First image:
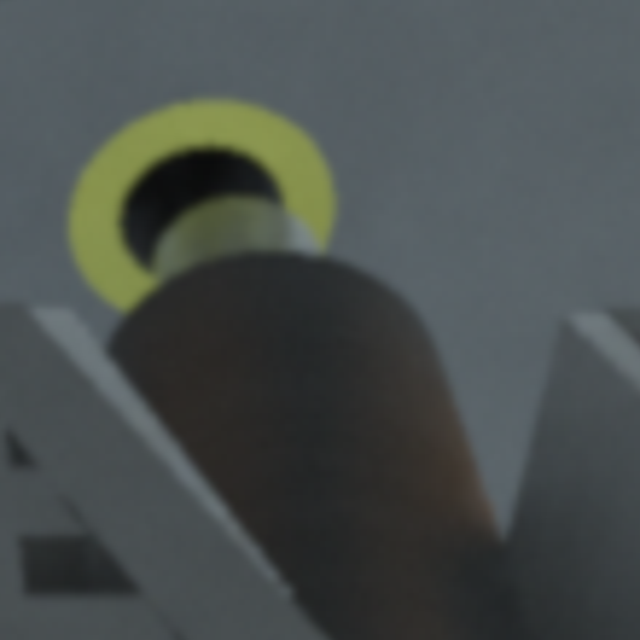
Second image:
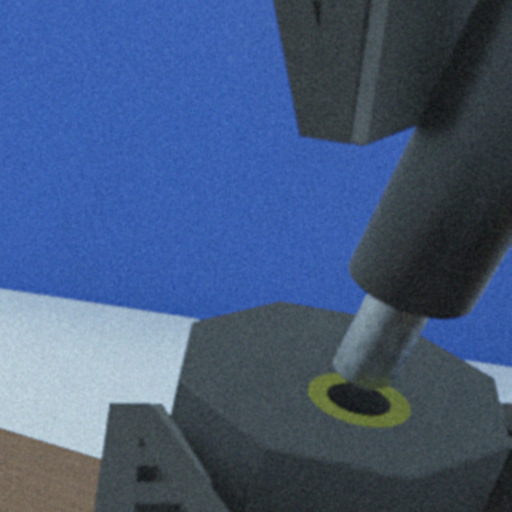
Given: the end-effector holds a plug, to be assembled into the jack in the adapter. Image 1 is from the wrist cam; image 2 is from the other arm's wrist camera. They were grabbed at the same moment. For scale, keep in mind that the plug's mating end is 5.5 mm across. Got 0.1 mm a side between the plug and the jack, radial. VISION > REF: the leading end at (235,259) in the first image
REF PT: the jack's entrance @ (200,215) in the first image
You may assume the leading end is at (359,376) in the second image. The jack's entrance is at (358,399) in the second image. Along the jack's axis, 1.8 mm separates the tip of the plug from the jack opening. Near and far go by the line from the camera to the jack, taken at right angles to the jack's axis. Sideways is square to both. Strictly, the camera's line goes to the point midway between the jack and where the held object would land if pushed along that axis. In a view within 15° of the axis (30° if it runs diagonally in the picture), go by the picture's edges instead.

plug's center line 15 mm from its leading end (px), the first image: (281,449)
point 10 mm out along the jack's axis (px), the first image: (274,340)
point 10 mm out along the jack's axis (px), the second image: (389,308)
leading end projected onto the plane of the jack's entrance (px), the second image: (354,392)
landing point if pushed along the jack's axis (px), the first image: (222,237)

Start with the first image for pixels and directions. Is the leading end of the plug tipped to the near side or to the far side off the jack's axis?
far side

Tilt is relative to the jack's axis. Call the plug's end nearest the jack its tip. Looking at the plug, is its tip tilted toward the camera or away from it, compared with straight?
away

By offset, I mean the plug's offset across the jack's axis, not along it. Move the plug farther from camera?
No

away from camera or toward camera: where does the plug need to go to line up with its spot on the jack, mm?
toward camera, 1 mm

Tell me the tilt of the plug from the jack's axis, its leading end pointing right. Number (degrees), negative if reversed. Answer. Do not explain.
+7

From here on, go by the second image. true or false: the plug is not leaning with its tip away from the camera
false

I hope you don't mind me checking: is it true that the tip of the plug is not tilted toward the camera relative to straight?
Yes
